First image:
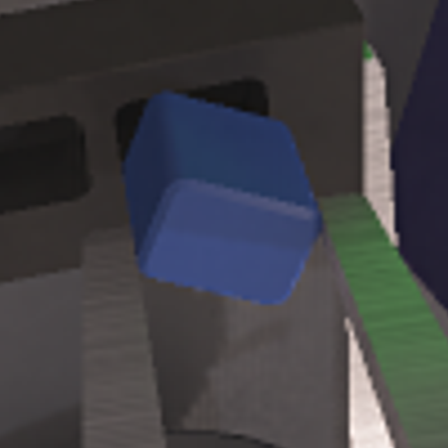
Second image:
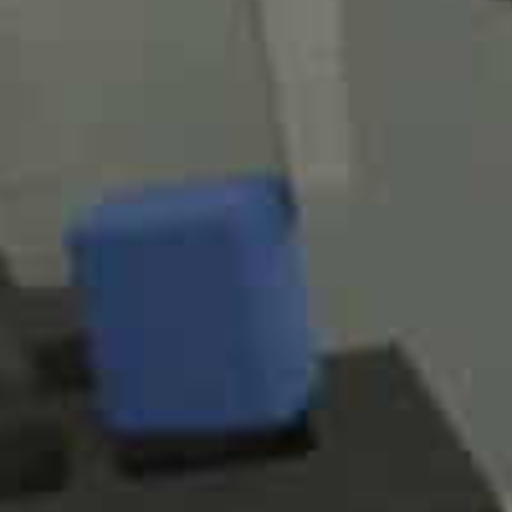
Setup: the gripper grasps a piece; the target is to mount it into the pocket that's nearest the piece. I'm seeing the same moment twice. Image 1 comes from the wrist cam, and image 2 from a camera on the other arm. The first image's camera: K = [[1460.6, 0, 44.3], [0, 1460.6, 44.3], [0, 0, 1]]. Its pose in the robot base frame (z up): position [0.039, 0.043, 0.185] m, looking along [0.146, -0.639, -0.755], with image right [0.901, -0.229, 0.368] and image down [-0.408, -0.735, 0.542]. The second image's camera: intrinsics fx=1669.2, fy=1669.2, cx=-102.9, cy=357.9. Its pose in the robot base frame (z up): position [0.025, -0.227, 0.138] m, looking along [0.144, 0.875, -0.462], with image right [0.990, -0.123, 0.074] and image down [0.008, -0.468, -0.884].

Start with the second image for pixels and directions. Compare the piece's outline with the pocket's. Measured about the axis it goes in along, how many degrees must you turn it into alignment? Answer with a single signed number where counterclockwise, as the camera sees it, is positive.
+26 degrees

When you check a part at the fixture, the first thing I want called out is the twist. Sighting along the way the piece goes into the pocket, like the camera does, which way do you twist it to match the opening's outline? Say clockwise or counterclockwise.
counterclockwise

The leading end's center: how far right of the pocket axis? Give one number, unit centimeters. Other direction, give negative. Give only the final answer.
0.09

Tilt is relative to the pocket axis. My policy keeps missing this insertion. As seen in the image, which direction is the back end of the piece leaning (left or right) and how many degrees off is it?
Left, 6 degrees

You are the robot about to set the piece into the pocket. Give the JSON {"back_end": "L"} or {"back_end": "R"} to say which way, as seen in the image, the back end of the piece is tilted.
{"back_end": "L"}

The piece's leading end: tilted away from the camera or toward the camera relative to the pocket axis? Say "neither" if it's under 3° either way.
Toward

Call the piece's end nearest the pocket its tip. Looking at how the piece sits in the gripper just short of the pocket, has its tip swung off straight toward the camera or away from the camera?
Its tip has swung 9° toward the camera.

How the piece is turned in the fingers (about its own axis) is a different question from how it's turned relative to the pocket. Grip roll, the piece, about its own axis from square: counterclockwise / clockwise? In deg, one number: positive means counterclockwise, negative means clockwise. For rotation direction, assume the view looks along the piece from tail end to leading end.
-26
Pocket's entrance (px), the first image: x=193, y=133
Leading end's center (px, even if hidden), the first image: x=204, y=149
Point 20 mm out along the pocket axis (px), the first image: x=231, y=242
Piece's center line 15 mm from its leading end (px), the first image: x=222, y=215
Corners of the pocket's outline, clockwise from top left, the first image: x=112, y=105, x=266, y=74, x=271, y=161, x=124, y=190
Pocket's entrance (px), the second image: x=207, y=431
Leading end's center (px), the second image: x=214, y=408
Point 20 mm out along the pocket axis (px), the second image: x=190, y=247
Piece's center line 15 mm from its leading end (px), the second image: x=185, y=264
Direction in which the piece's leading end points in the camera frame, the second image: [0.24, 0.93, 0.27]
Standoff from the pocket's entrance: 0.27 cm
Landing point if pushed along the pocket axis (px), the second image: x=216, y=432
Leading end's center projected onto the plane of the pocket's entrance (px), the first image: x=200, y=135

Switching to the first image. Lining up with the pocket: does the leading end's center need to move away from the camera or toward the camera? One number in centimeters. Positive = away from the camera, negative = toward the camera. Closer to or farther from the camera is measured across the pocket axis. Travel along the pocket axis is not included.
-0.06

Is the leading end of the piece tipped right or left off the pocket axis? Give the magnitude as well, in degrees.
Right, 3°
